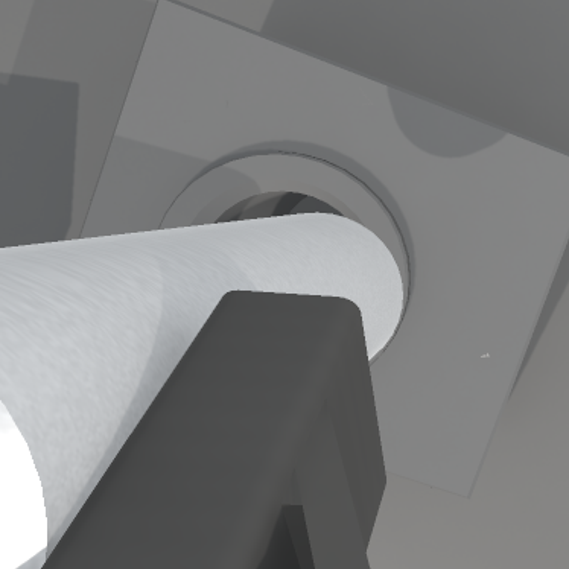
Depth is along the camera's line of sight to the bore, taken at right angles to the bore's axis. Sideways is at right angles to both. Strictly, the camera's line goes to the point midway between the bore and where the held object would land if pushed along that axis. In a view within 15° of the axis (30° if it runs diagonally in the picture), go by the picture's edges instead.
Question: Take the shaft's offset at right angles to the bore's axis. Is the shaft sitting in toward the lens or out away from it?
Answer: in
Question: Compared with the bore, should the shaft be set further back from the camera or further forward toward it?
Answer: Further back
